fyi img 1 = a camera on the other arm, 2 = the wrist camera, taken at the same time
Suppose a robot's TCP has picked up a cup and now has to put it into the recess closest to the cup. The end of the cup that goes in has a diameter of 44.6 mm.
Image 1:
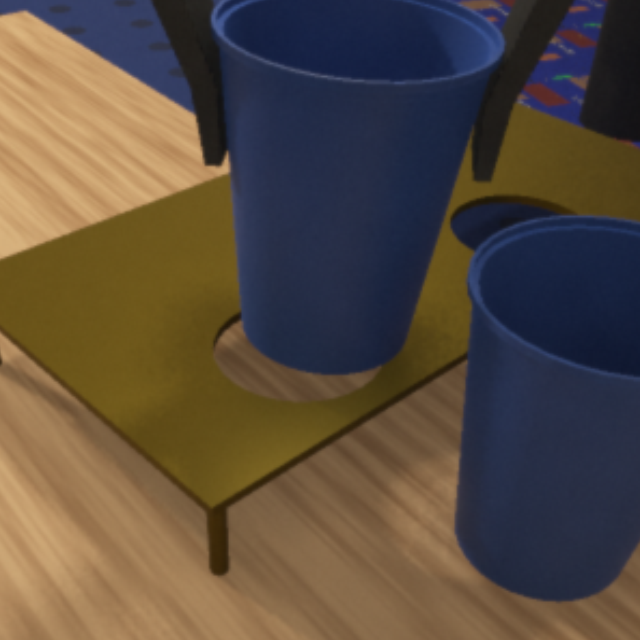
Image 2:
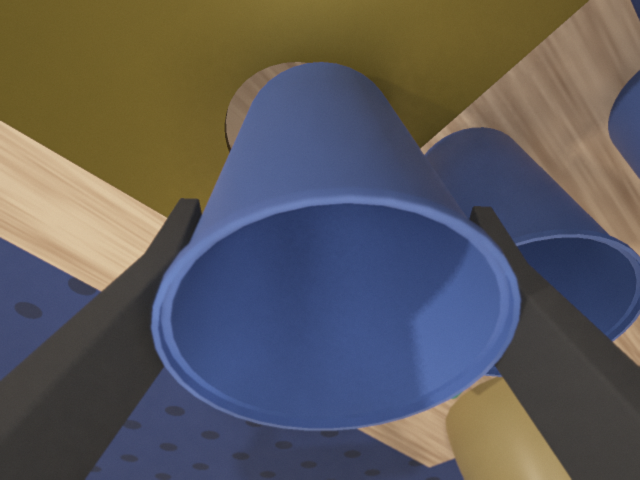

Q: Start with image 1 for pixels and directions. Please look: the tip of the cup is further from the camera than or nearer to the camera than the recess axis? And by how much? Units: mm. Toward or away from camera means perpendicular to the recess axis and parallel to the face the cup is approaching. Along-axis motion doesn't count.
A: 3 mm further
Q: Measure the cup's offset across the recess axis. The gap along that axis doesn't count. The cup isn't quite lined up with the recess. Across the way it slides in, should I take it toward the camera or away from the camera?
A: toward
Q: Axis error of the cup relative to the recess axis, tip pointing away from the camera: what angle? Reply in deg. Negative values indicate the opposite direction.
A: 0.3
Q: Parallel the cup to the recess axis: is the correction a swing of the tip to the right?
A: Yes
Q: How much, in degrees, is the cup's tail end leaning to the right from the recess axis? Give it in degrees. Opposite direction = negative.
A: 2.5
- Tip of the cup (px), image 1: (324, 323)
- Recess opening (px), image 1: (298, 346)
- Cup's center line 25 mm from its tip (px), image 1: (334, 240)
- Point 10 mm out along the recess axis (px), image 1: (300, 315)
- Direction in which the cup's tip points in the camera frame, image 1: [-0.06, 0.71, 0.70]
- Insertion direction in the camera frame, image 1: [-0.02, 0.72, 0.70]
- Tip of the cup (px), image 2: (320, 138)
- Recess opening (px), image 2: (299, 138)
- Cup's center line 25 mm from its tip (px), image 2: (324, 183)
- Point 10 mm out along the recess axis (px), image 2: (298, 153)
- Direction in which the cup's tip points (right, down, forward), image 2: [-0.05, -0.65, 0.76]
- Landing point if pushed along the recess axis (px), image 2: (320, 128)
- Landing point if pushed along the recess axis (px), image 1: (323, 342)
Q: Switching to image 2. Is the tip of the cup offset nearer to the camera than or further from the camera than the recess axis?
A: Nearer
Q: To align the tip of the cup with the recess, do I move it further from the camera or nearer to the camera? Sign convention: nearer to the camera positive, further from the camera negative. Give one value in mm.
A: -4
